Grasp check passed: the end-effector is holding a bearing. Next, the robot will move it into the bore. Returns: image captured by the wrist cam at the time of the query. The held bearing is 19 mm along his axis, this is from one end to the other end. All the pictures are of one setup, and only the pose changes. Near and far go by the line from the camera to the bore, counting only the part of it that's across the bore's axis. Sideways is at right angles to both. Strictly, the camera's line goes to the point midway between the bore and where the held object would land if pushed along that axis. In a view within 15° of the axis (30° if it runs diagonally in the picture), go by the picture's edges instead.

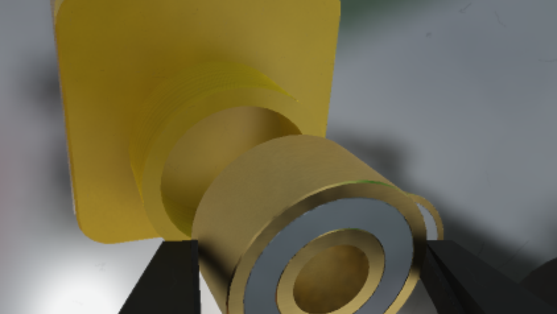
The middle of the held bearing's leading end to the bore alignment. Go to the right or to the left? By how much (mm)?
2.7 mm left

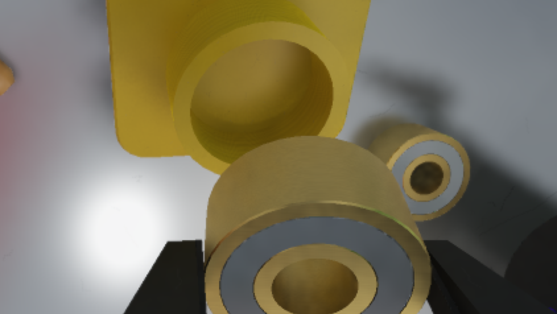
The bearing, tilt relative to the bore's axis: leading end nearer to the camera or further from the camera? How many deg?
5 degrees further
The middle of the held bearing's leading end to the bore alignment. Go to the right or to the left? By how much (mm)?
2.3 mm right

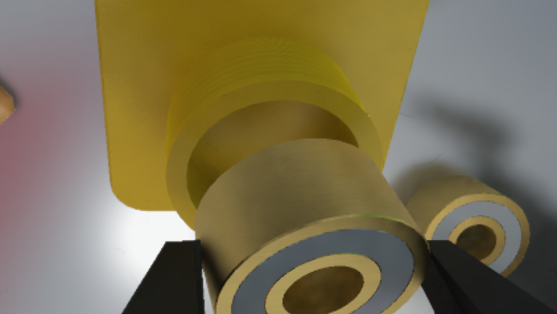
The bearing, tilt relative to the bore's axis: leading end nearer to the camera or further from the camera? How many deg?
8 degrees nearer
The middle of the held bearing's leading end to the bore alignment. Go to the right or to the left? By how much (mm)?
1.2 mm left

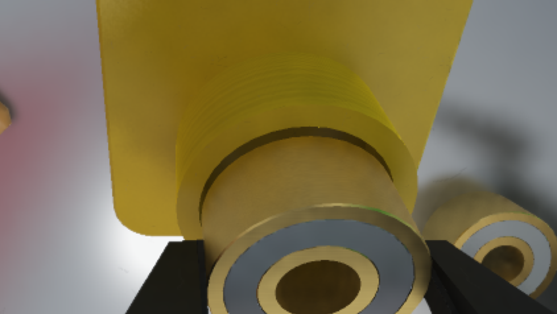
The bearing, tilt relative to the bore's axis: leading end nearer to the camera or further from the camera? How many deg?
0 degrees
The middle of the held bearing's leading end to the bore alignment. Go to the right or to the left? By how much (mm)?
0.1 mm right

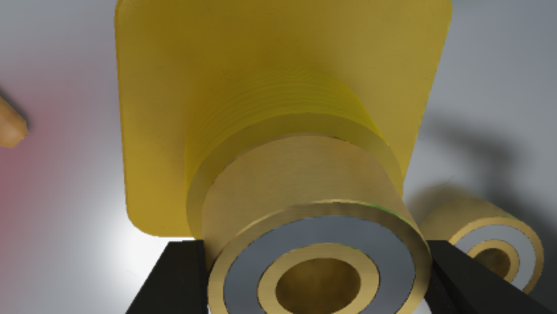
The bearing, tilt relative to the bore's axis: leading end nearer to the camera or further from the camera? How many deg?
0 degrees

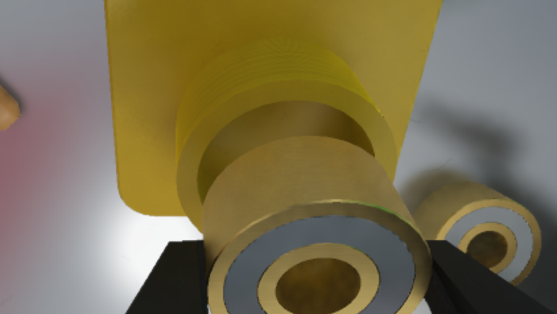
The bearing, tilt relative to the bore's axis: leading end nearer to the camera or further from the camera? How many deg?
0 degrees
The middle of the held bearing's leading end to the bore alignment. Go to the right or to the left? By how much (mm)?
0.0 mm

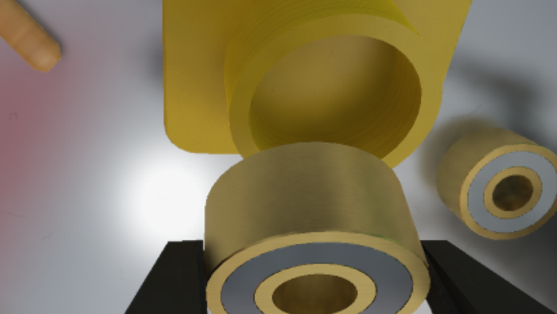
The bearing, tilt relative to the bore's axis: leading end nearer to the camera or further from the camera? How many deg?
6 degrees nearer
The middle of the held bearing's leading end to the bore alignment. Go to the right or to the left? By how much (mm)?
13.0 mm right

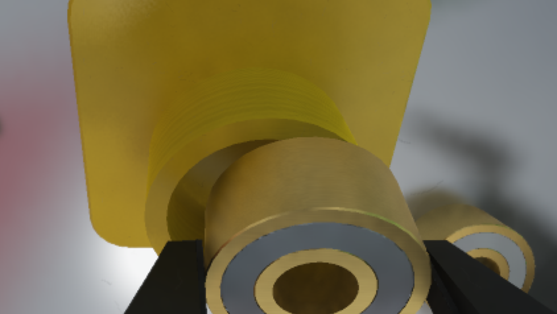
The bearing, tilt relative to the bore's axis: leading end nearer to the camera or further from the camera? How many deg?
2 degrees nearer
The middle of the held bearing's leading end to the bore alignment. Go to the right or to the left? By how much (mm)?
8.4 mm left
